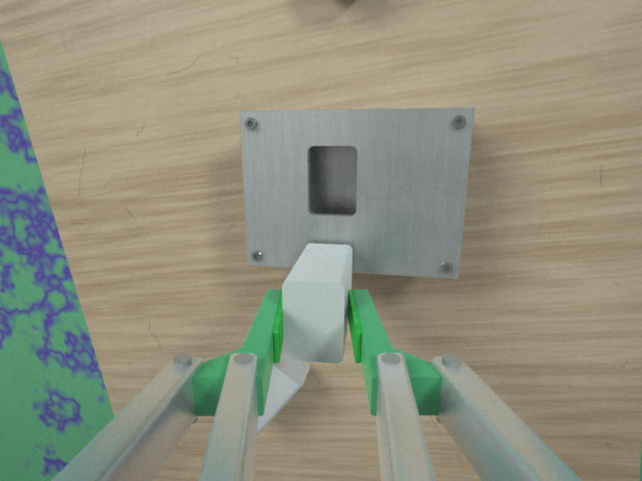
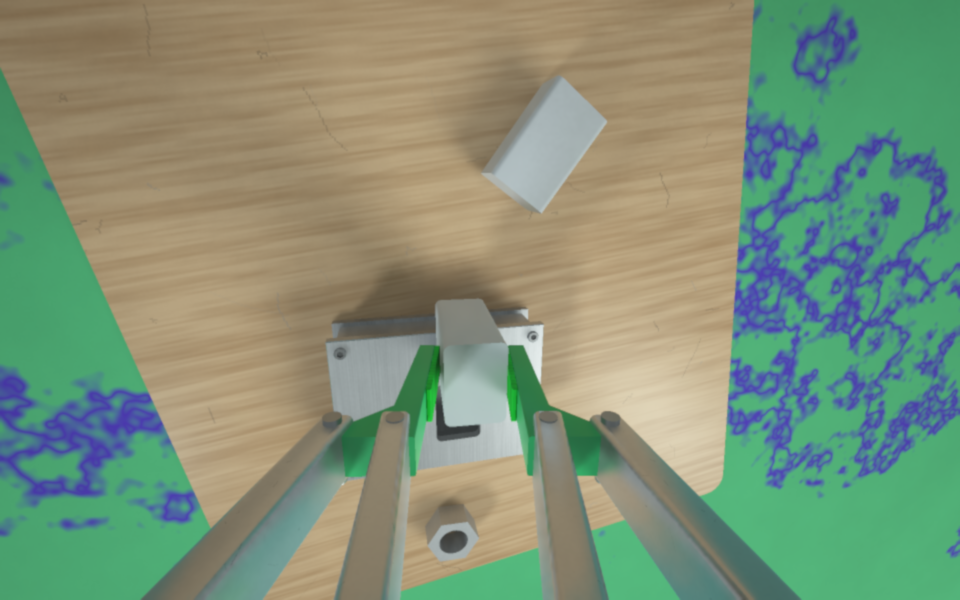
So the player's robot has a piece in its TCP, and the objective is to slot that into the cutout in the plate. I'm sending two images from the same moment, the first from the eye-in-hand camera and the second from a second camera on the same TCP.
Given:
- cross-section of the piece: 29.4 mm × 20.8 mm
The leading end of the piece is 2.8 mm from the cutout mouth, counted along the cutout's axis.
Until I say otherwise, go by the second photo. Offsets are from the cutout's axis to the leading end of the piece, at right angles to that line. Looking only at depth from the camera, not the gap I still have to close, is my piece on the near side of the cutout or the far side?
It's on the near side.

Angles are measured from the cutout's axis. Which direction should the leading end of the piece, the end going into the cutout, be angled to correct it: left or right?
left

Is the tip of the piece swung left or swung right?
It's swung right.

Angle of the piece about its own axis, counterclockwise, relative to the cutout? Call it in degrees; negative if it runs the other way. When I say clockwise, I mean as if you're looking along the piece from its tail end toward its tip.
-0.4
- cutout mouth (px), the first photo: (332, 181)
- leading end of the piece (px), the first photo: (328, 275)
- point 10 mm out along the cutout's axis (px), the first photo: (327, 184)
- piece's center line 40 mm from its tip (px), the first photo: (316, 313)
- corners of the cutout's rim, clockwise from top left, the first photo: (307, 145), (357, 146), (356, 216), (308, 215)
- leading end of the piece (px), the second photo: (460, 331)
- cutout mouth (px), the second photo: (458, 411)
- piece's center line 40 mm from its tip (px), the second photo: (472, 375)
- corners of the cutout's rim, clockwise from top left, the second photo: (434, 386), (480, 381), (480, 436), (436, 442)
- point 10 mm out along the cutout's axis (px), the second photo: (462, 424)
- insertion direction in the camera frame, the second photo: [-0.22, -0.28, 0.94]
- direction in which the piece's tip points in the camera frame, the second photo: [-0.15, -0.29, 0.95]
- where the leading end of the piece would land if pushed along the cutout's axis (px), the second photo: (458, 329)
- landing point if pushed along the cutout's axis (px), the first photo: (329, 273)
